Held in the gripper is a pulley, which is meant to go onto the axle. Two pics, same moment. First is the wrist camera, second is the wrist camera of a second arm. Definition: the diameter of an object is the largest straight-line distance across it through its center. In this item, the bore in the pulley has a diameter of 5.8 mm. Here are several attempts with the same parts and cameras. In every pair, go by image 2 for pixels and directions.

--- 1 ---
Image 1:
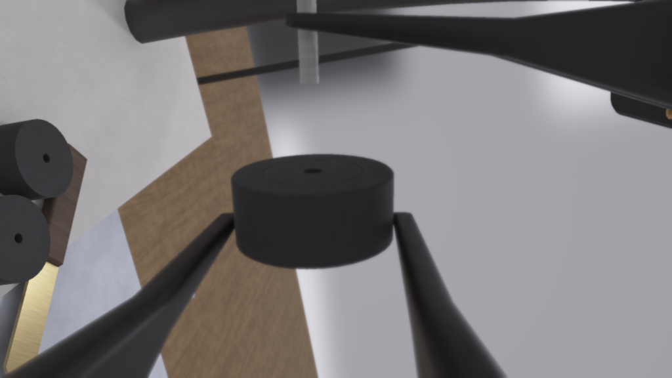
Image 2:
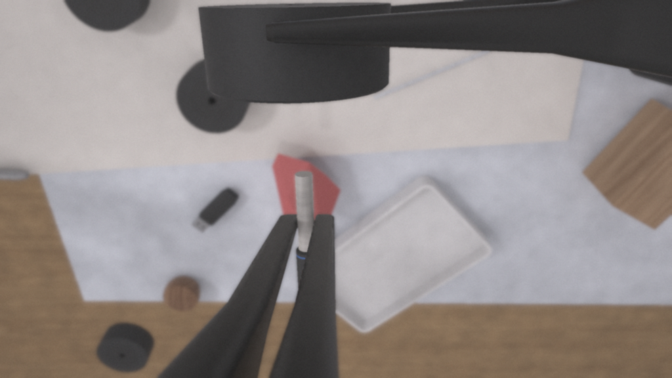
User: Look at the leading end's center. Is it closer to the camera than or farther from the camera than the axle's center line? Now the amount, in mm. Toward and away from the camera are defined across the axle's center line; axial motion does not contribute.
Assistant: 0.0 mm
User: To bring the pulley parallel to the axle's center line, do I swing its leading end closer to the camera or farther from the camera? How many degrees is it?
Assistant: 0 deg
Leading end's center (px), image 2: [299, 85]

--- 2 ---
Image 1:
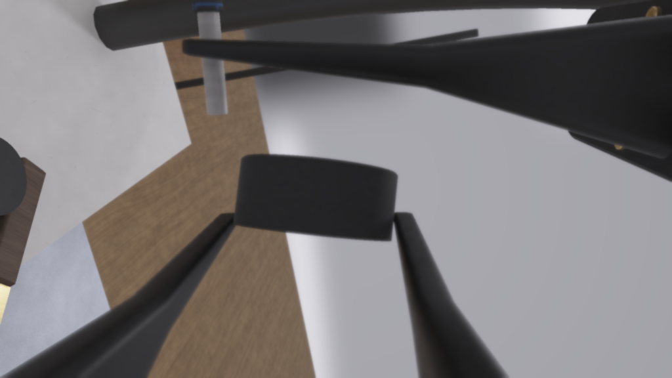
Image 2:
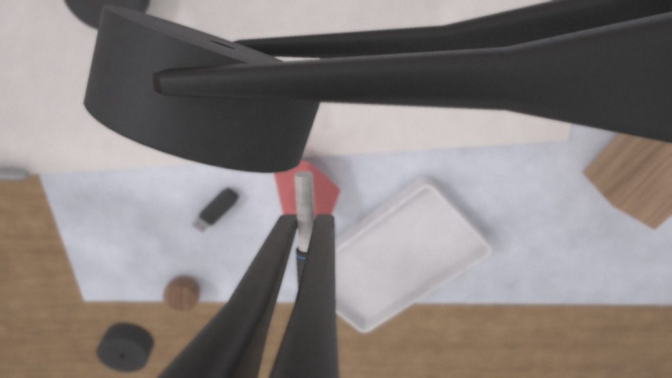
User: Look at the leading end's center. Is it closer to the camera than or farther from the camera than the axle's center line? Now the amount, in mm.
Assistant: Closer, 19.8 mm
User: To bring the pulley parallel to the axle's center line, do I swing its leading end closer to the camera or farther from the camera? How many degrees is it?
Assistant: Farther, 2 deg
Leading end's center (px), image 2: [199, 132]

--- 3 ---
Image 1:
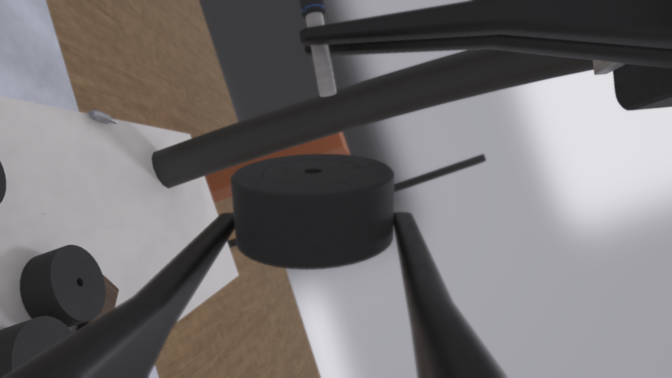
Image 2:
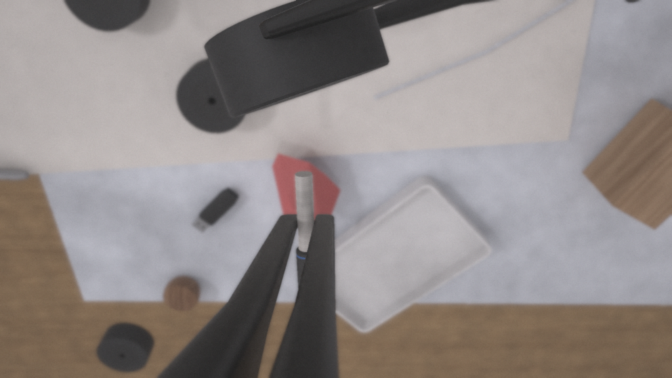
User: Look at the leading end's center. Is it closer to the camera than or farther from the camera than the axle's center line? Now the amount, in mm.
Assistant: Farther, 8.4 mm
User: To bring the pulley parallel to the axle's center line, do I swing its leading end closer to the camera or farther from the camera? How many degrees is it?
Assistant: Farther, 12 deg
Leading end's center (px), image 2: [310, 91]
